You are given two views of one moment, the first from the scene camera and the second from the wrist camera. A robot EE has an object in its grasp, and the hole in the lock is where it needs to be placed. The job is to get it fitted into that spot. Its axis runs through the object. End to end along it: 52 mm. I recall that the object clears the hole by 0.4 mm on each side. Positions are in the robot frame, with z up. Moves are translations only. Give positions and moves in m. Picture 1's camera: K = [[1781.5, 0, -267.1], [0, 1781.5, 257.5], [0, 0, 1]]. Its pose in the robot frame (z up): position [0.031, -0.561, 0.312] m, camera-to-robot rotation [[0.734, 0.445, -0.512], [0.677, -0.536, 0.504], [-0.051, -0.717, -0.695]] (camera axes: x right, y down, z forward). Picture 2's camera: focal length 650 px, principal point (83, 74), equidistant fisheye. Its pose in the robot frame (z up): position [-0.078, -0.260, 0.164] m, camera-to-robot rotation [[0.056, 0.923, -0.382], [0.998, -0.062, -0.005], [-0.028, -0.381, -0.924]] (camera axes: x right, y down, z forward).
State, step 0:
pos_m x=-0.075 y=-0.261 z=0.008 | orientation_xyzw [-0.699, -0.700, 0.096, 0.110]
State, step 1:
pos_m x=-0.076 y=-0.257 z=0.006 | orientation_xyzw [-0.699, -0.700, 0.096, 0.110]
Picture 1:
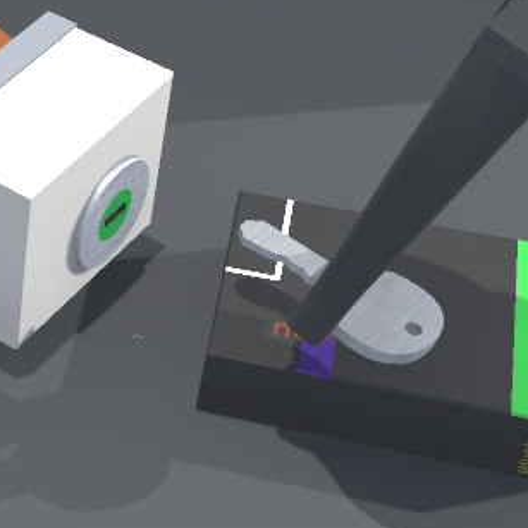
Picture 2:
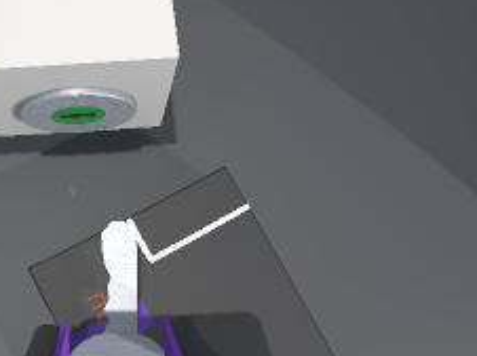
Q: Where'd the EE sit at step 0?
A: x=-0.075 y=-0.261 z=0.008
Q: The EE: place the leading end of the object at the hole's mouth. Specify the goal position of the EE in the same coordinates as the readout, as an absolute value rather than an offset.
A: x=-0.106 y=-0.265 z=-0.002
